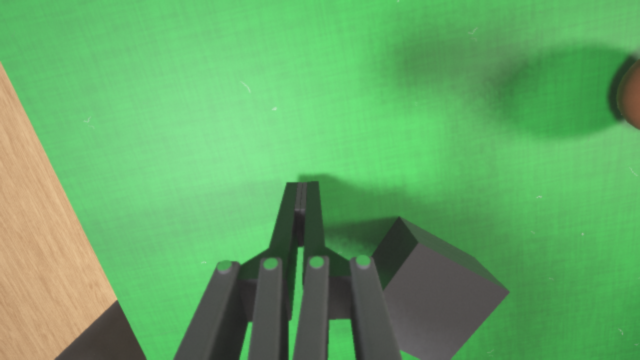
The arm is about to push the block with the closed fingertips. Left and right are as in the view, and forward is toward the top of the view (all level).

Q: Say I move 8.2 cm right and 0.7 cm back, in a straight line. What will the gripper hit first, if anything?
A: The block
